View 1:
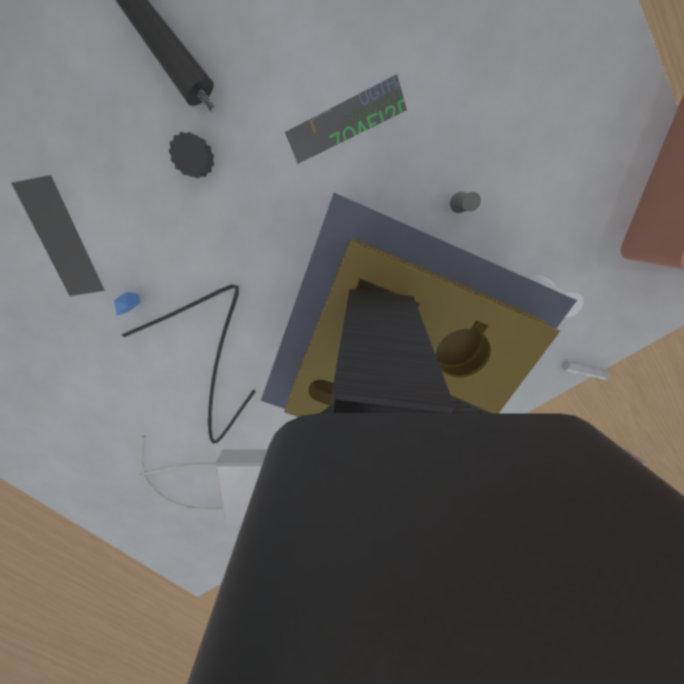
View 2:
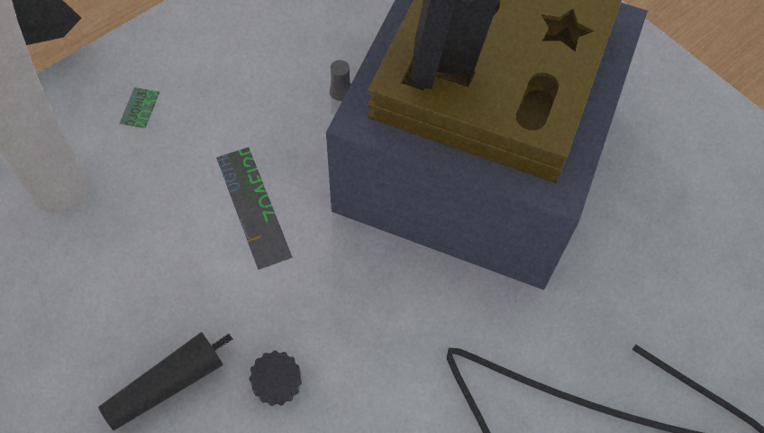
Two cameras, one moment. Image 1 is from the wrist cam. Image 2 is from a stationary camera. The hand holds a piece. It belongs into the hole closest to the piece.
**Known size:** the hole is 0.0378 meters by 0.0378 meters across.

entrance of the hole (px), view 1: [376, 319]
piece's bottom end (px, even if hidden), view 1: [376, 320]
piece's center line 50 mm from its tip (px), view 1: [379, 365]
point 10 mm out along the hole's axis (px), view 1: [377, 325]
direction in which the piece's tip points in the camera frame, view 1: [0.08, -0.47, 0.88]
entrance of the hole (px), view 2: [442, 69]
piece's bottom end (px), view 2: [442, 66]
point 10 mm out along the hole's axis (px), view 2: [443, 58]
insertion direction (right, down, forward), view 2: [-0.02, 0.46, 0.89]
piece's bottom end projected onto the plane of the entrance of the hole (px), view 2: [442, 69]
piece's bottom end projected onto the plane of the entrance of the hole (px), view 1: [376, 319]
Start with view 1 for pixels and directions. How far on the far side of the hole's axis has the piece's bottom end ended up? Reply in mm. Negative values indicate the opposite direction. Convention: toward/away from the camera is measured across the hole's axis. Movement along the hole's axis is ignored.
-0.1
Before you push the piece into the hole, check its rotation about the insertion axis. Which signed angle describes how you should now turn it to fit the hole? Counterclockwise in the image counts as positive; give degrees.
-16°
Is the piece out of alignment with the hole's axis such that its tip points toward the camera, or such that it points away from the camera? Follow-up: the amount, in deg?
toward, 4°
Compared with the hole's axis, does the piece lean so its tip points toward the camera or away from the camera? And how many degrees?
toward, 4°
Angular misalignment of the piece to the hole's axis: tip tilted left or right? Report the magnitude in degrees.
right, 3°
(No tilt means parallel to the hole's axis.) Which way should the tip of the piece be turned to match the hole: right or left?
Left
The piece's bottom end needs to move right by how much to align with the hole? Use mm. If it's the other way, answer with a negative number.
0.0
